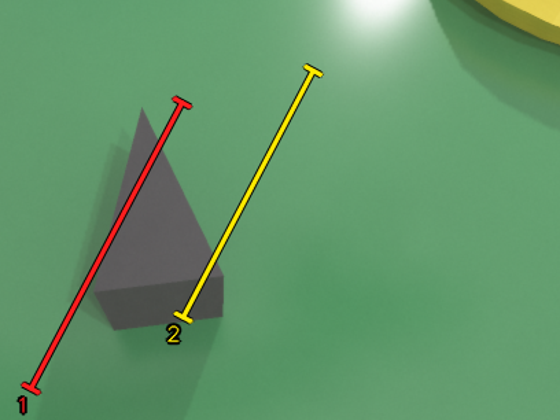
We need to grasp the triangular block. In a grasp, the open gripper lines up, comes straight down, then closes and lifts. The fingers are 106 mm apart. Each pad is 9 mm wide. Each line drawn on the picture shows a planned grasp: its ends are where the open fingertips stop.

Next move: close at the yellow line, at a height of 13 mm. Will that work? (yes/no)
no
